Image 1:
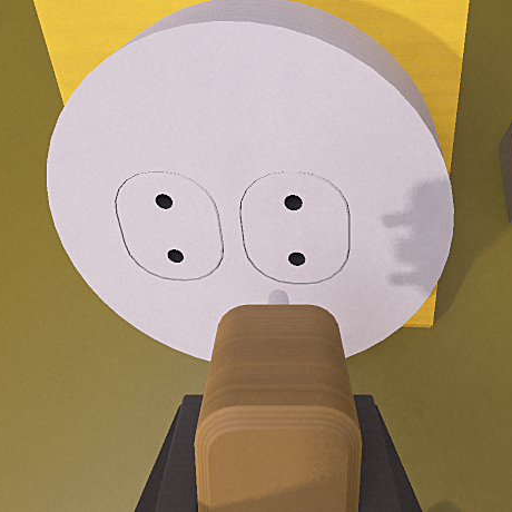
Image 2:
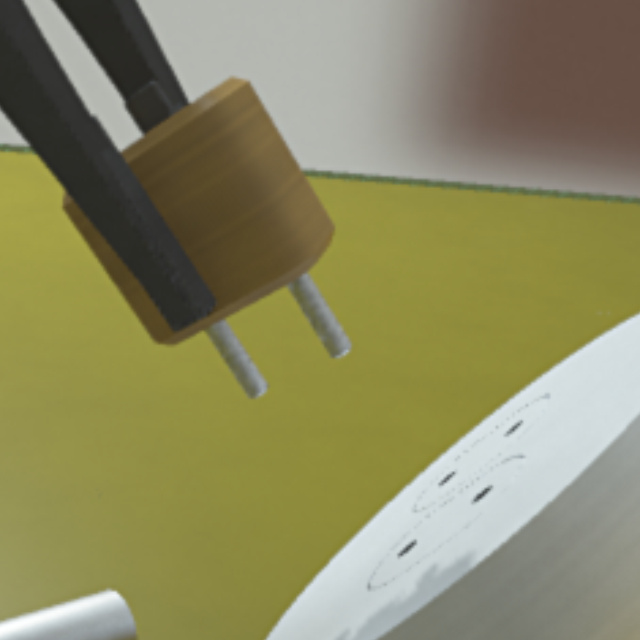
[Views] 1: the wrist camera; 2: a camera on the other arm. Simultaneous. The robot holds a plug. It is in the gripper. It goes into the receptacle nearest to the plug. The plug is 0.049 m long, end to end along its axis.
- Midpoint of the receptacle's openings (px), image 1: x=295, y=231
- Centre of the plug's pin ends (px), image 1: x=278, y=336
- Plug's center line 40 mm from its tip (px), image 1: x=278, y=476
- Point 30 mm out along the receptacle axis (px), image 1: x=281, y=304
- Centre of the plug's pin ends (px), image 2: x=300, y=373
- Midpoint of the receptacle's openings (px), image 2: x=443, y=522
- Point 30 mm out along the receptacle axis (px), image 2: x=337, y=402
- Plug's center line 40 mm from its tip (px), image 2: x=177, y=180
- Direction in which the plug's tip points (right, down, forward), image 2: [0.53, 0.77, 0.35]
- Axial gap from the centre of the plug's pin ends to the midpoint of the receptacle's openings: 38.5 mm
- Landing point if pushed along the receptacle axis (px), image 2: x=437, y=527
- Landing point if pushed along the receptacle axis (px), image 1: x=295, y=236

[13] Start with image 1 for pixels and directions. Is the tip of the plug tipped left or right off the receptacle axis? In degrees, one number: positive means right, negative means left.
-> -5

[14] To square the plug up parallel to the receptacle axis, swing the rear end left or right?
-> Left

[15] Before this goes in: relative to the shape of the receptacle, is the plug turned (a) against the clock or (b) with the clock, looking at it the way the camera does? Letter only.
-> b

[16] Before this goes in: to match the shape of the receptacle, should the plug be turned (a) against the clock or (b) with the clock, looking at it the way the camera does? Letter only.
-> a

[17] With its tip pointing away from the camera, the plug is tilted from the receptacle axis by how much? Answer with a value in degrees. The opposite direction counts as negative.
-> 15

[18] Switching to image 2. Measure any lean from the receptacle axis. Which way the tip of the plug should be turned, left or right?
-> It should be turned to the right.

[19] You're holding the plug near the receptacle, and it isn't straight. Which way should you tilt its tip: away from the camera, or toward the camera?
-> toward
